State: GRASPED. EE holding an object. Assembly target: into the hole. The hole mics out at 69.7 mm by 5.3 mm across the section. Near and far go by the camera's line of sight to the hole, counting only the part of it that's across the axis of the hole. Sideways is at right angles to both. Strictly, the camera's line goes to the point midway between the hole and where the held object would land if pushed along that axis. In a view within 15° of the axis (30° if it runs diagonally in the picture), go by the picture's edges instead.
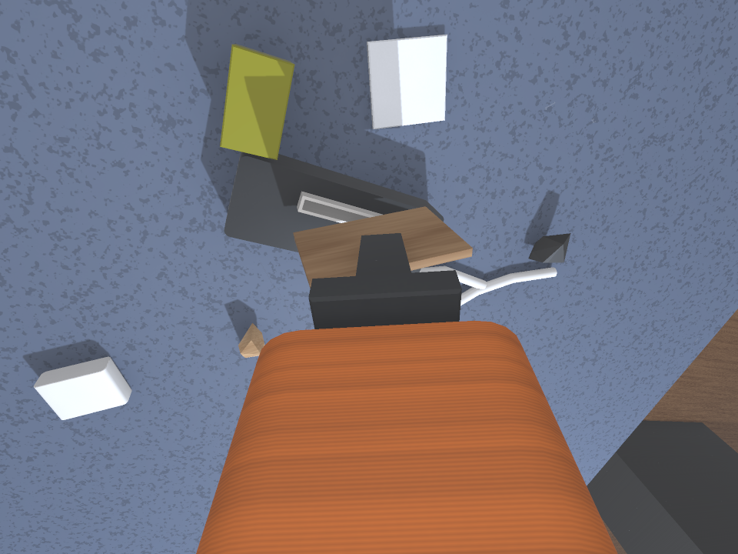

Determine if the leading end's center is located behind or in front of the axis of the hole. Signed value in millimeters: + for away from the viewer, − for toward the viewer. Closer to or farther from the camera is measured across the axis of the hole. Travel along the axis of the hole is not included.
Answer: -3.4

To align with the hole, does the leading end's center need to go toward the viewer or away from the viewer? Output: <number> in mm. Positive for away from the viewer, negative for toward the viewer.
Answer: 3.4

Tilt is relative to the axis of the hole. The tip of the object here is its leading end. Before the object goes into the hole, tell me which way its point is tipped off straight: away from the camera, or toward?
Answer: Toward

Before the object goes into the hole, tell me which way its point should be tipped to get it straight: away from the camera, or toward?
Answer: Away

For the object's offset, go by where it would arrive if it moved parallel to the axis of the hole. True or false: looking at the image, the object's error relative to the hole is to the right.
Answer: False

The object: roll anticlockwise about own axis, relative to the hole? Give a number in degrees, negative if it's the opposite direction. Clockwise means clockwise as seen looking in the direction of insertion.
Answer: 25.7
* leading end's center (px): [361, 222]
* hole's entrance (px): [369, 222]
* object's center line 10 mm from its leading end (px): [367, 230]
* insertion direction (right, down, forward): [-0.23, -0.50, 0.83]
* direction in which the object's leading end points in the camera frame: [-0.29, -0.51, 0.81]
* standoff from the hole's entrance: 2.4 mm
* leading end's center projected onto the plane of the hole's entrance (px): [360, 220]
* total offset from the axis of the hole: 4.8 mm
